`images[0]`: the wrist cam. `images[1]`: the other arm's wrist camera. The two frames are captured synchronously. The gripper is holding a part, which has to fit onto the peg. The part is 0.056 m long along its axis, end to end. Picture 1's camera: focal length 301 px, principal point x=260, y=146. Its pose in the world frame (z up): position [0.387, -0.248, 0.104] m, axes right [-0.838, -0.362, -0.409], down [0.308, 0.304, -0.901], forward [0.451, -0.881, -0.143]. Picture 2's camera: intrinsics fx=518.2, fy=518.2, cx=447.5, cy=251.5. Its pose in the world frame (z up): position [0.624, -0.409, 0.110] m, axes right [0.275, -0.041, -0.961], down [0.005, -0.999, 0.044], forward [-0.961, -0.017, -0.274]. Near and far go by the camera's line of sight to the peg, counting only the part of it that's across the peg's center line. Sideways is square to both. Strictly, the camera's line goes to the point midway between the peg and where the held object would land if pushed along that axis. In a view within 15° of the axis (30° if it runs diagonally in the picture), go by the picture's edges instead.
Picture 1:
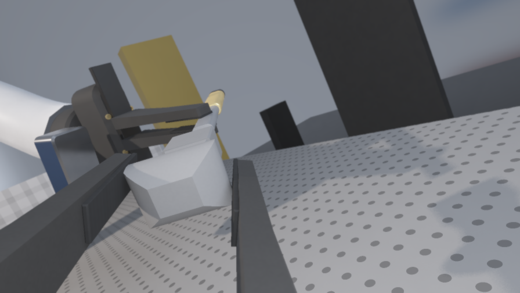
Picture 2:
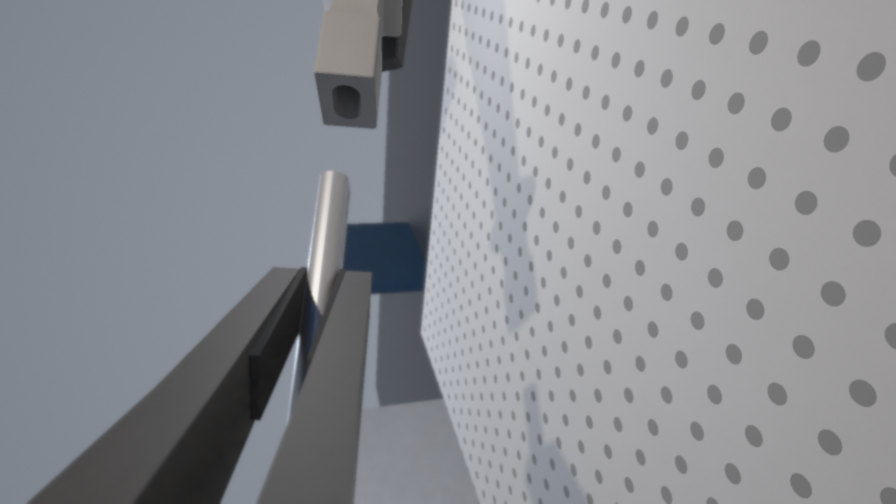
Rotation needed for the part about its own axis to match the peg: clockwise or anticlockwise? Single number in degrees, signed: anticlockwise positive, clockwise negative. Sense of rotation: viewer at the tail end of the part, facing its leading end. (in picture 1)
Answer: 1

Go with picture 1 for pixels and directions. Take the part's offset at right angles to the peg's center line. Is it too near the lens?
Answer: No

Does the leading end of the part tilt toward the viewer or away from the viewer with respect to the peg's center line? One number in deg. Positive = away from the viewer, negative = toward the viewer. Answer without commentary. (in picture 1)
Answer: -1

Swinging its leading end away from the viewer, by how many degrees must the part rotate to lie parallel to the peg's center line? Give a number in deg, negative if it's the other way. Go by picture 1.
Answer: 1

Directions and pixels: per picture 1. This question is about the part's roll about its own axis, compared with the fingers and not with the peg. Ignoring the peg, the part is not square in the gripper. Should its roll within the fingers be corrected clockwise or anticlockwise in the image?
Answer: Clockwise

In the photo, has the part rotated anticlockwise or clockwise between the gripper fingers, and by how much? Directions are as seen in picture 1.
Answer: It has rotated 21° anticlockwise between the fingers.

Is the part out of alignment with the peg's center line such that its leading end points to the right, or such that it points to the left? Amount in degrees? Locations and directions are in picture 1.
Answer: 0 degrees
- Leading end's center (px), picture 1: x=197, y=145
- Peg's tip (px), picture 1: x=203, y=131
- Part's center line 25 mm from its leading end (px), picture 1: x=189, y=163
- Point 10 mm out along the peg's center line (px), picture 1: x=201, y=135
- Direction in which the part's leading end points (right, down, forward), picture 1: [-0.07, -0.31, 0.95]
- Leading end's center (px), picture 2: x=347, y=102
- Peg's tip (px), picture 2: x=335, y=185
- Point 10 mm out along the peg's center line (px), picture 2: x=339, y=152
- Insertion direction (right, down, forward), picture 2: [-0.01, 0.91, -0.42]
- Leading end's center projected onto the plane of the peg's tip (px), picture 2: x=337, y=184
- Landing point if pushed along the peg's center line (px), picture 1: x=202, y=132

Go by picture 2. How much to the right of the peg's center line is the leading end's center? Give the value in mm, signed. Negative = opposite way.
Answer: 0.4
